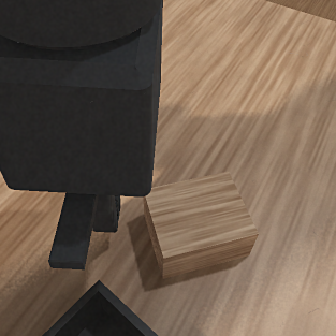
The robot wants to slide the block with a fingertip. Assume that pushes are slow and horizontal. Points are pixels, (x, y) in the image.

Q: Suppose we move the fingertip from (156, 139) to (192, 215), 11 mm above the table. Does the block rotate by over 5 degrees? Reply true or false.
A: false
